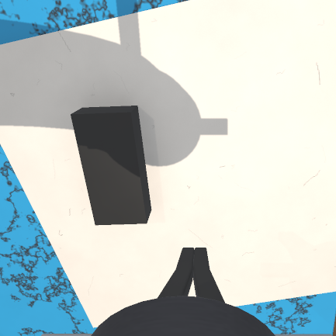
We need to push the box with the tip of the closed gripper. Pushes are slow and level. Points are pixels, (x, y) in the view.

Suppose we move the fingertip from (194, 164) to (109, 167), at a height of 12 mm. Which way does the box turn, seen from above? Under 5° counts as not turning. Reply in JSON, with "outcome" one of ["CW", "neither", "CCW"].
{"outcome": "neither"}

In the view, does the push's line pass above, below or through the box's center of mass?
Through it
